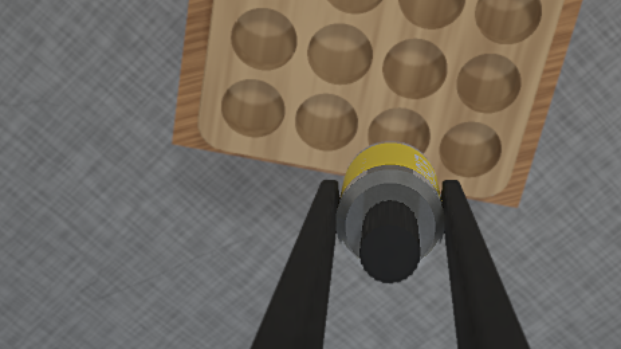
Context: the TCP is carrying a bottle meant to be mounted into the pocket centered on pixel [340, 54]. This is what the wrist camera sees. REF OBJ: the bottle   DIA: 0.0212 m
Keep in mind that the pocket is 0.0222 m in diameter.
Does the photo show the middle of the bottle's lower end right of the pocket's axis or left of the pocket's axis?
Right

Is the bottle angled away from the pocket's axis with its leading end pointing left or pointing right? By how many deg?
Right, 1.6 deg

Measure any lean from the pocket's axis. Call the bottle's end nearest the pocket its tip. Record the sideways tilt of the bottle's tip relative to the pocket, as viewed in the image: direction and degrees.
Right, 1.6°

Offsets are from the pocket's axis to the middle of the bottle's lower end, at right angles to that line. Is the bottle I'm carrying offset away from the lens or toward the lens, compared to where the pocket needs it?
It's offset away from the lens.

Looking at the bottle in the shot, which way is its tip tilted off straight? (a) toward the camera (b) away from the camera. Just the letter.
b

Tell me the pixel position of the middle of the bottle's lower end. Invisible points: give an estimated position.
(390, 184)

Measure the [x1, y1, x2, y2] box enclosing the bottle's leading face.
[353, 147, 427, 220]

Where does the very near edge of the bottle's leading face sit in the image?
(394, 147)

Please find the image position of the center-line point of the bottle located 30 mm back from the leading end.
(390, 237)

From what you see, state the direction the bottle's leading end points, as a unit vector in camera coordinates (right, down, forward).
[0.00, -0.09, 1.00]

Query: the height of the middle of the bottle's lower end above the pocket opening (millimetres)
76.4 mm

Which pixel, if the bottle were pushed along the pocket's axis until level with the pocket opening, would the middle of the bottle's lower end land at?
(390, 63)

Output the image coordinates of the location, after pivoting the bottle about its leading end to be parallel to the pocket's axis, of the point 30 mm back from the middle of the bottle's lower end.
(390, 271)

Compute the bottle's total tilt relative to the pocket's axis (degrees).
13.0 deg
